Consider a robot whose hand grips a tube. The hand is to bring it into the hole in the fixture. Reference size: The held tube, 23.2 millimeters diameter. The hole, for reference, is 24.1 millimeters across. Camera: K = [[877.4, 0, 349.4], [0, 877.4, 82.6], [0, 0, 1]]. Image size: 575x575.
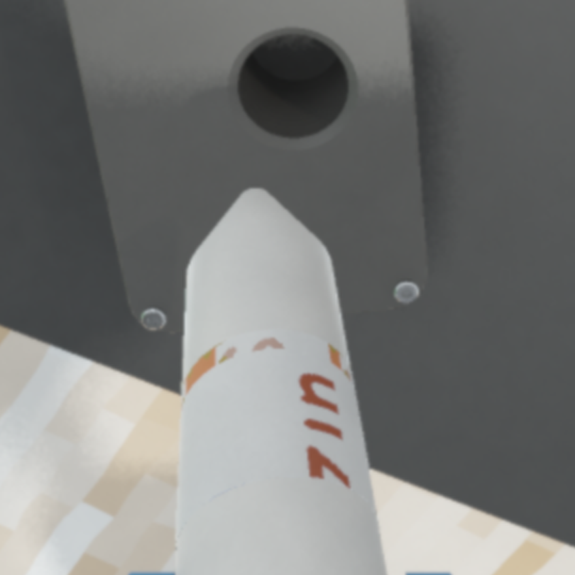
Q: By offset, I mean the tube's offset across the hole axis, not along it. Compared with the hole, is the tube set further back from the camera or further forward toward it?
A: Further back

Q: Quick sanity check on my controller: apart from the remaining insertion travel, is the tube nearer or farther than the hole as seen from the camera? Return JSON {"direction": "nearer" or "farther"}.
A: {"direction": "farther"}

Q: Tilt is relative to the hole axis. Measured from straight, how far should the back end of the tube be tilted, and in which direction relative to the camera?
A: 8°, toward the camera

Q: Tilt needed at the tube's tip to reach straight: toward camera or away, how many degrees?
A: Away, 8°

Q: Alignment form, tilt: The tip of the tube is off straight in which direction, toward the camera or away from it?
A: The tip is off straight by 8° toward the camera.

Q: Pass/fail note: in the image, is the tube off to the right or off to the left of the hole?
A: Off to the left

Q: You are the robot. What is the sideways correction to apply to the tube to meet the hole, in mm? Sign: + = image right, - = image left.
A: +6 mm

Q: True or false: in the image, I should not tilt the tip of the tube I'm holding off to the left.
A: True
